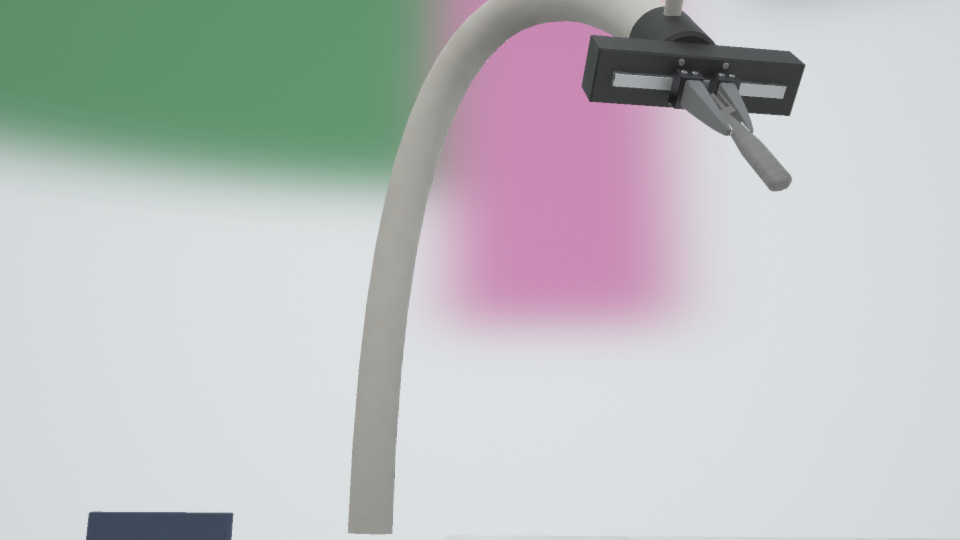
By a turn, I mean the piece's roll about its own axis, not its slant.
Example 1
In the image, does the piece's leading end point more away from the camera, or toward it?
toward
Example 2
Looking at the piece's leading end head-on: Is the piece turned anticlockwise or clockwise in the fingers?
anticlockwise
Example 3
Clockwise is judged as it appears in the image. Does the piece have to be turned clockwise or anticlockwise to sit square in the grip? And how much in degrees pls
29° clockwise
